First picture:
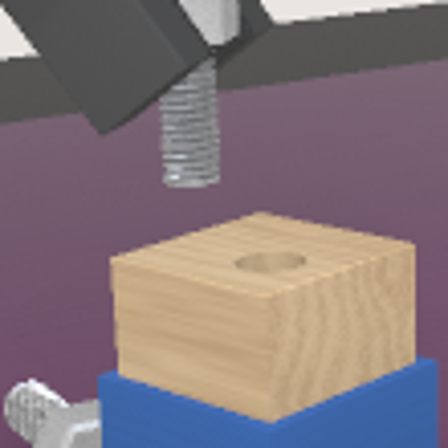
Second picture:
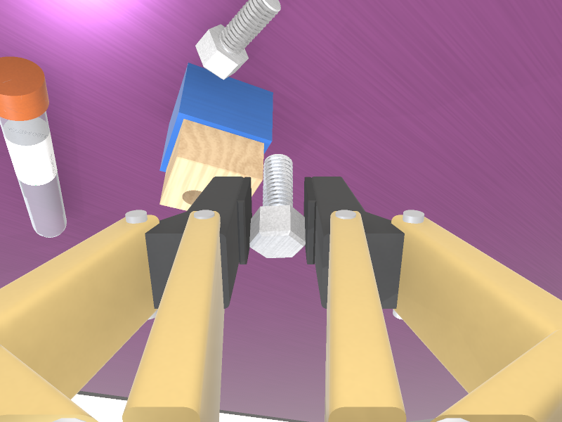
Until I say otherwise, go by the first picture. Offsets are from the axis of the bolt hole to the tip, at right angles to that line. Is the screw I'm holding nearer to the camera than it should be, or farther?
It's farther than it should be.

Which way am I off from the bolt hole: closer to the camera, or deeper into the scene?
Deeper into the scene.

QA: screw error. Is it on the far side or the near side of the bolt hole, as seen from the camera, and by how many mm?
Far side, 40 mm

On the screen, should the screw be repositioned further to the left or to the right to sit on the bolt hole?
It should be repositioned further to the right.

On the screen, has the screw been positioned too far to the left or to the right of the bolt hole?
It has been positioned too far to the left.

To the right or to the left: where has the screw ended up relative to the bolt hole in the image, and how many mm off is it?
To the left, 12 mm
